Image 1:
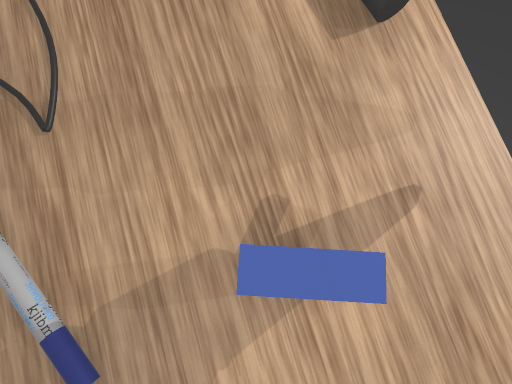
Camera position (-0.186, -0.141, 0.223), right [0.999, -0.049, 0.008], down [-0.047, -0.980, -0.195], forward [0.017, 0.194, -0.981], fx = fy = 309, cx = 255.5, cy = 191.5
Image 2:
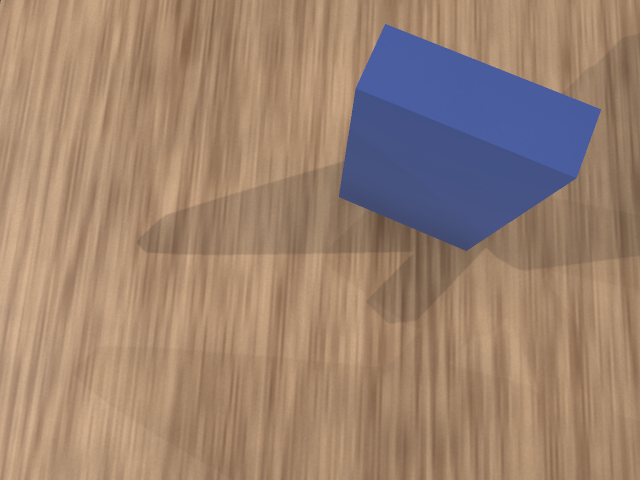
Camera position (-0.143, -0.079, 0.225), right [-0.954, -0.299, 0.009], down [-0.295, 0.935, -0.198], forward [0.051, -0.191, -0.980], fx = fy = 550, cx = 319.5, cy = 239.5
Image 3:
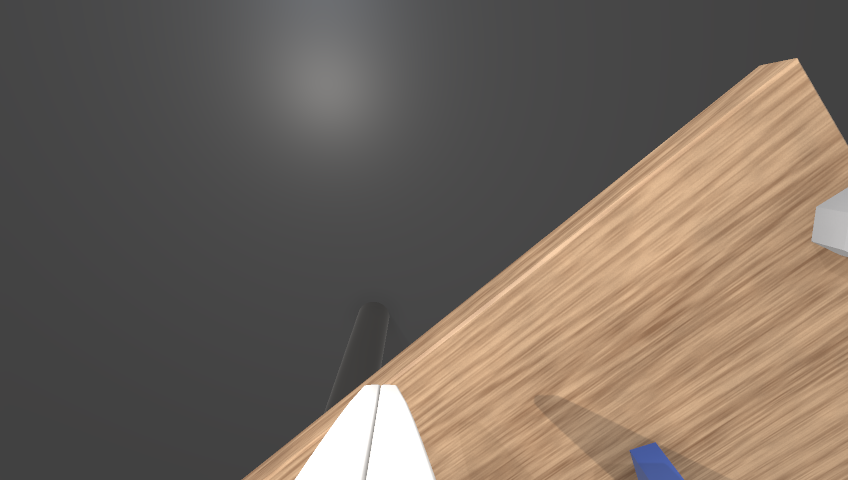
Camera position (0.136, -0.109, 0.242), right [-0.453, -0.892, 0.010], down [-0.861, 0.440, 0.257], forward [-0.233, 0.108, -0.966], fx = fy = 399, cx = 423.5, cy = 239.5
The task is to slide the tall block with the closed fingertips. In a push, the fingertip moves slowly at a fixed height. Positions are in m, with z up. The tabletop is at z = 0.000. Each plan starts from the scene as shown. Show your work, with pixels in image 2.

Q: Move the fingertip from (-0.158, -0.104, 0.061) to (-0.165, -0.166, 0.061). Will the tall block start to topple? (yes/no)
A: Center of mass: (435, 164)
Path: (389, 286) to (463, 107)
The push is 0.061 m up, and the edge of the base is 0.010 m past the center of mass.
Tipping takes table friction over about 0.2, and most tables have more.
Answer: yes

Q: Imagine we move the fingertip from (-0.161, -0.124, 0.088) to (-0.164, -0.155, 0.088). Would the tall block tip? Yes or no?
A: Center of mass: (435, 164)
Path: (433, 204) to (475, 103)
The push is 0.088 m up, and the edge of the base is 0.010 m past the center of mass.
Tipping takes table friction over about 0.1, and most tables have more.
Answer: Yes
